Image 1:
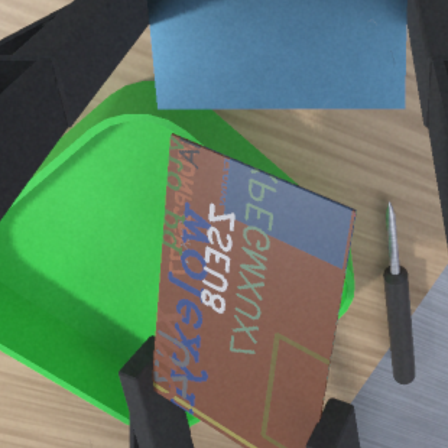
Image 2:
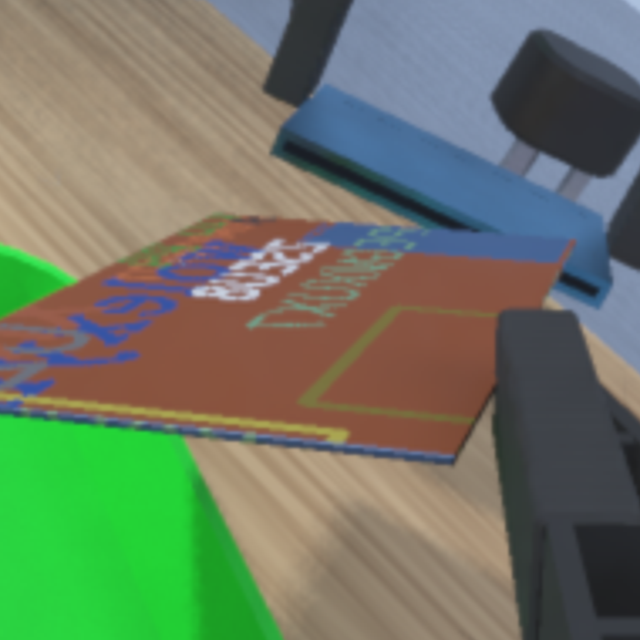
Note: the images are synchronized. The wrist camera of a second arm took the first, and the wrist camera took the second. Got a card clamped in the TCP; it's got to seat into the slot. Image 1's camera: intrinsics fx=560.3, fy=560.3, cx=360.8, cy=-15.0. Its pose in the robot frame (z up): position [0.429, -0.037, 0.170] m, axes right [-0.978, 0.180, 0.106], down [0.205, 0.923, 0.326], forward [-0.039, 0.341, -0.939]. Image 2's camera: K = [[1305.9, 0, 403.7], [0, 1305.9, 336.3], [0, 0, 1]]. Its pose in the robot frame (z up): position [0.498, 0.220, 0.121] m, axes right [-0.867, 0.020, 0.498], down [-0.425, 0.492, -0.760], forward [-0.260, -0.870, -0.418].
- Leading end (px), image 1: (257, 169)
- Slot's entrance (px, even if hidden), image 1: (282, 104)
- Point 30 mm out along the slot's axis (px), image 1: (286, 213)
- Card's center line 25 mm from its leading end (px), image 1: (247, 254)
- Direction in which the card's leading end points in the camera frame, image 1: [0.15, -0.96, -0.25]
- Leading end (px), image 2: (390, 228)
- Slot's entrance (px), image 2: (441, 219)
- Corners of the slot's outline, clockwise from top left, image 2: (287, 139), (598, 287), (592, 298), (283, 151)
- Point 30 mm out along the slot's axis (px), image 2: (424, 275)
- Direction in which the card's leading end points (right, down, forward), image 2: [0.24, -0.27, 0.93]
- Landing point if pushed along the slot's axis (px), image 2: (403, 199)
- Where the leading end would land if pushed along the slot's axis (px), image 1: (254, 104)
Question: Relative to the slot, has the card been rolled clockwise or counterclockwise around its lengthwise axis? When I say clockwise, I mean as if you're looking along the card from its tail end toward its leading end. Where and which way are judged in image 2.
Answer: Counterclockwise
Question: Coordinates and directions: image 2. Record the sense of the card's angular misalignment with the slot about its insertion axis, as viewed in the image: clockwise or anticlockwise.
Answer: anticlockwise
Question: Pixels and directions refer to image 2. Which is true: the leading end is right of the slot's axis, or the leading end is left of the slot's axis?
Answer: Left
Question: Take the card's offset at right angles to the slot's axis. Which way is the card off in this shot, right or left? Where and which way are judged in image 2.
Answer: It's off to the left.
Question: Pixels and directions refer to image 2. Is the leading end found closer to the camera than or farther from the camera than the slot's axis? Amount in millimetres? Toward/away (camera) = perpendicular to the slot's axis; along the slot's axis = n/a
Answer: 0.9 mm closer
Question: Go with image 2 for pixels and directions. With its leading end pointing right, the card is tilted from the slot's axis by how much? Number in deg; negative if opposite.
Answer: 9
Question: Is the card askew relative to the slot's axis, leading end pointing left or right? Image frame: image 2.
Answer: Right
